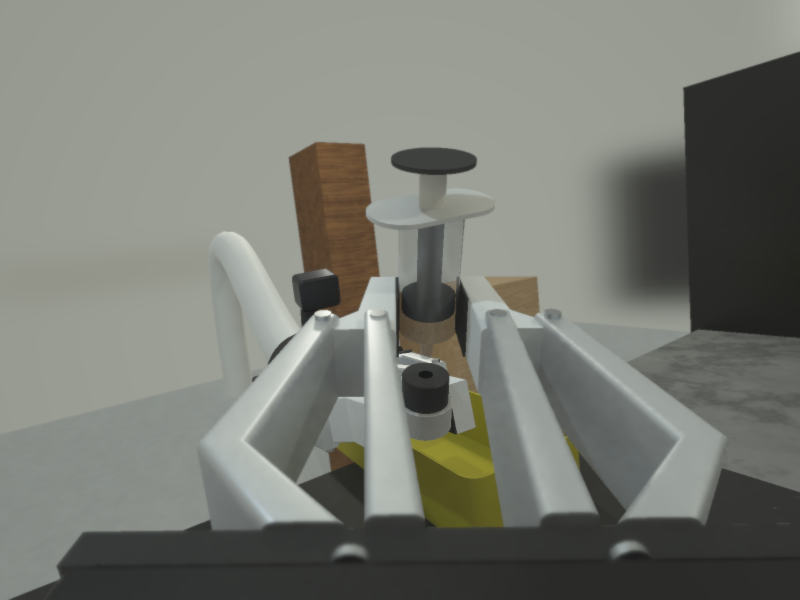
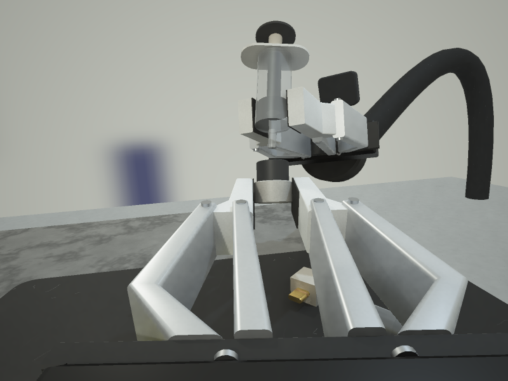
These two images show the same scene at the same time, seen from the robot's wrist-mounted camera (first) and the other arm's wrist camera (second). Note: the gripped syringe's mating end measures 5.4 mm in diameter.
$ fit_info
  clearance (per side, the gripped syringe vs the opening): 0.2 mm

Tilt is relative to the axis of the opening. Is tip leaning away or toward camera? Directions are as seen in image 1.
away
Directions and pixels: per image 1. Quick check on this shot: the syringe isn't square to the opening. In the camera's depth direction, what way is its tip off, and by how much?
Away from the camera, 8.2°
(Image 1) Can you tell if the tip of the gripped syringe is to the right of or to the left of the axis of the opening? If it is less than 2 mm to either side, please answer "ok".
ok
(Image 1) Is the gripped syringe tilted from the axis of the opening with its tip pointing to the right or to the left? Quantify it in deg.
left, 0.7 degrees
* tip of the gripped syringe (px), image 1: [426, 356]
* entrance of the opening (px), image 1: [425, 374]
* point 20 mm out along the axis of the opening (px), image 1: [426, 329]
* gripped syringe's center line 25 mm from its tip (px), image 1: [428, 301]
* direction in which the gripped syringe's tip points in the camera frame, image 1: [0.00, 0.85, 0.52]
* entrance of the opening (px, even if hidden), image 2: [272, 162]
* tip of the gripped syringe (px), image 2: [272, 148]
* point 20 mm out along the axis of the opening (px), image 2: [271, 128]
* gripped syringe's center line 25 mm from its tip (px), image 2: [273, 109]
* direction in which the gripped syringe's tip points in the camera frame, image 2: [-0.04, 0.98, -0.21]
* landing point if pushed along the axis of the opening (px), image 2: [272, 162]
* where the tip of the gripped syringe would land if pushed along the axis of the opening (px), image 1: [425, 374]
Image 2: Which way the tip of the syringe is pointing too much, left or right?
It points too much to the left.
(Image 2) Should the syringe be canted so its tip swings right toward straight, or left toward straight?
Right
